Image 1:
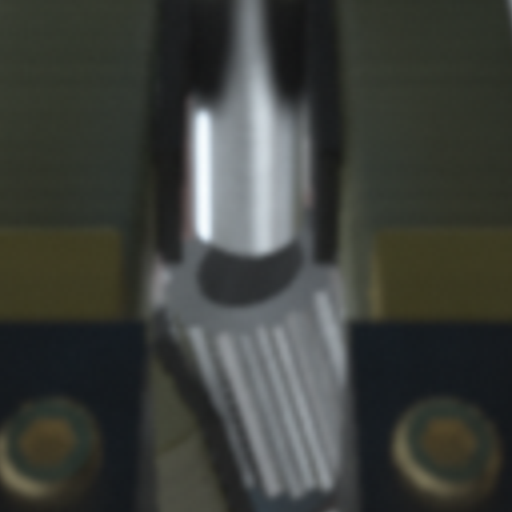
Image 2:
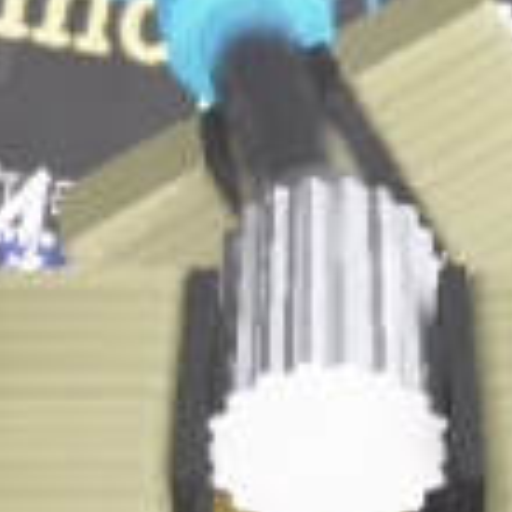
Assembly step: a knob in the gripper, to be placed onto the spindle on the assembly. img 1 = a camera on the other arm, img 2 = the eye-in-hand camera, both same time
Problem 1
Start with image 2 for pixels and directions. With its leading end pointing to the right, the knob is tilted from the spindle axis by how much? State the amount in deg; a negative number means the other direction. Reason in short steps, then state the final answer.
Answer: Leading end at (327, 261)
10 mm back along its center line: (327, 366)
If it were straight, that would be at (355, 341)
The difference has a component of 34.2 px to the left
At about 15.55 px/mm, that's 34.2 / 15.55 = 2.2 mm
Its tail end leans asin(2.2 / 10) = 13° that way, so its leading end points to the right
Answer: 13
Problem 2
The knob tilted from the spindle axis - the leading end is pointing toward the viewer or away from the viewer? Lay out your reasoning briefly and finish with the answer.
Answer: Leading end at (327, 261)
10 mm back along its center line: (327, 366)
If it were straight, that would be at (355, 341)
The difference has a component of 16.4 px away from the viewer
At about 12.94 px/mm, that's 16.4 / 12.94 = 1.3 mm
Its tail end leans asin(1.3 / 10) = 7° that way, so its leading end points toward the viewer
Answer: toward
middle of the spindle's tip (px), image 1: (249, 211)
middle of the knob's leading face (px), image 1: (250, 265)
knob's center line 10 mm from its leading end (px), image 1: (279, 357)
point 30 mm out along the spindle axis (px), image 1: (251, 463)
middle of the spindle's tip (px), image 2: (312, 219)
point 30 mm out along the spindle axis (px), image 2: (402, 477)
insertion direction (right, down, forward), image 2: [-0.18, -0.36, 0.92]
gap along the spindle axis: 6.0 mm
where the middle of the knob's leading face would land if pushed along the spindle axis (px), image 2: (312, 219)
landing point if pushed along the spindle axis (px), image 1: (249, 211)
